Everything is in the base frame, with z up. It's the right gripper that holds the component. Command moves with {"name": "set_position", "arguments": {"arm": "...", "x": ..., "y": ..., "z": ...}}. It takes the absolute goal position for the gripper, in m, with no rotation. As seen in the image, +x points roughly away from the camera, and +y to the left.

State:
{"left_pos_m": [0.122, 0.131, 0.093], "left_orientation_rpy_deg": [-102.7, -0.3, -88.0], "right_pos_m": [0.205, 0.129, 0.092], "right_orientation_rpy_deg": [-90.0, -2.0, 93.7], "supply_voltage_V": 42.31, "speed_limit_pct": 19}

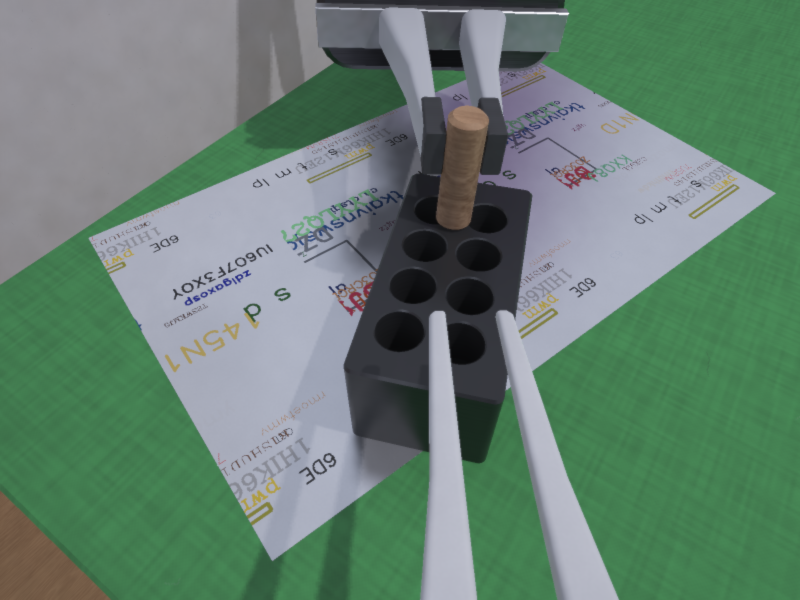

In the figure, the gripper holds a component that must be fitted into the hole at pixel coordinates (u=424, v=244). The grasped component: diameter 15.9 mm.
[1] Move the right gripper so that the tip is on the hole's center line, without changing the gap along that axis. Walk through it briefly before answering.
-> Now at [0.205, 0.129, 0.092]
Move by [-0.016, 0.013, 0.000]
x: 0.205 - 0.016 = 0.189
y: 0.129 + 0.013 = 0.142
z: 0.092 + 0.000 = 0.092
=> {"name": "set_position", "arguments": {"arm": "right", "x": 0.189, "y": 0.142, "z": 0.092}}
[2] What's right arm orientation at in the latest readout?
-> [-90.0, -2.0, 93.7]
